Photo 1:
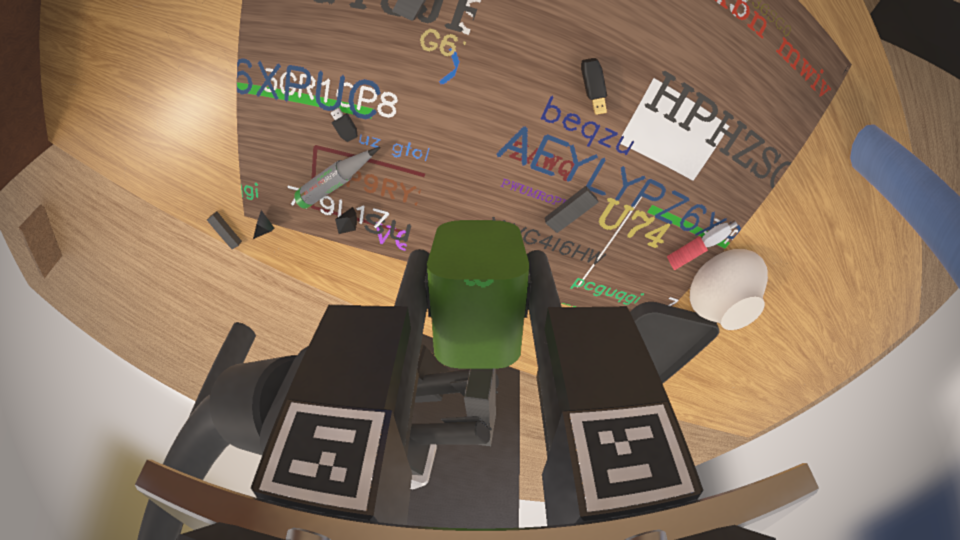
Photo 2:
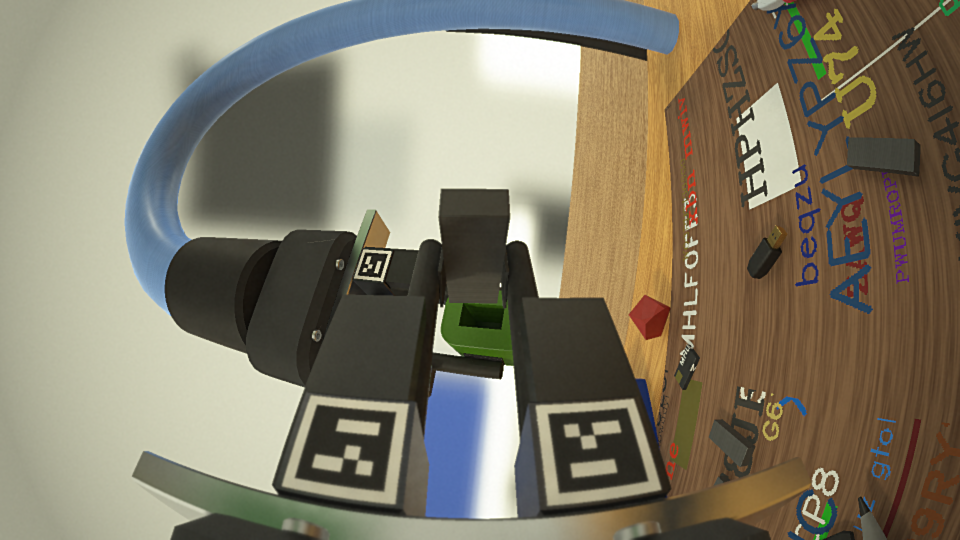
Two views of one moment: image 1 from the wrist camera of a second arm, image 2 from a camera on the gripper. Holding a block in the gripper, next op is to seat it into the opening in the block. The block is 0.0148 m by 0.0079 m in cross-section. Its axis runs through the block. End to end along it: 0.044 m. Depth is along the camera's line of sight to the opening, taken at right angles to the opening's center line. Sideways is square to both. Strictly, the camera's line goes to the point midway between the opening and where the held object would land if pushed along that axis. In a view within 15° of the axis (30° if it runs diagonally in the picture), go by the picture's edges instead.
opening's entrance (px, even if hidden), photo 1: (480, 331)
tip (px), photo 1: (480, 378)
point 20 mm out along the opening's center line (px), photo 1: (479, 380)
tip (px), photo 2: (473, 292)
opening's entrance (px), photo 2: (481, 316)
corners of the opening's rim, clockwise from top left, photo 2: (463, 302), (504, 305), (501, 329), (458, 326)
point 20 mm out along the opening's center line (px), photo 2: (467, 294)
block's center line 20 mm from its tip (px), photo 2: (473, 260)
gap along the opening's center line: 22 mm
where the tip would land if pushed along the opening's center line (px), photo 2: (487, 316)
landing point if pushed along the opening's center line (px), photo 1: (480, 326)
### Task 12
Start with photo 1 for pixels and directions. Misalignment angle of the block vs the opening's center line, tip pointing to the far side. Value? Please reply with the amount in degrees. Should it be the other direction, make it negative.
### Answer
-14
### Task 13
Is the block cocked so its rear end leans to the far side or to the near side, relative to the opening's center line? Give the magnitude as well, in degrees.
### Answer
14° to the far side
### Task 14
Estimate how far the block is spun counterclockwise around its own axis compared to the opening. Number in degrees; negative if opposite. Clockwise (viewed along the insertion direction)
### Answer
10
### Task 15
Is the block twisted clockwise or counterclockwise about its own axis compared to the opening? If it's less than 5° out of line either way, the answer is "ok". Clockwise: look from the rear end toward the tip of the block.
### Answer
counterclockwise
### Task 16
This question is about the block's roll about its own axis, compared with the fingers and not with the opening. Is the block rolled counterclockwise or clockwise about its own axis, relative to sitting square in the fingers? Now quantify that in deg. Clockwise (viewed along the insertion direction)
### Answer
0°
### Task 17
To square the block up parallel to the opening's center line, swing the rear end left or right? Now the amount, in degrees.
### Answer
3° left
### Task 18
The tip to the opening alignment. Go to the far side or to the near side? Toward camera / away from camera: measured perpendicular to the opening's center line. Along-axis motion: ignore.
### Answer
near side
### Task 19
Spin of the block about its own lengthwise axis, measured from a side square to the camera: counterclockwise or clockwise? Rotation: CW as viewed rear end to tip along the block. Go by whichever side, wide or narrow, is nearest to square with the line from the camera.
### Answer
counterclockwise
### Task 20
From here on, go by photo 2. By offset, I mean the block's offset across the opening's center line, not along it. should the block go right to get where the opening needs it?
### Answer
no
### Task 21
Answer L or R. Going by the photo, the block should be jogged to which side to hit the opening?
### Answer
L
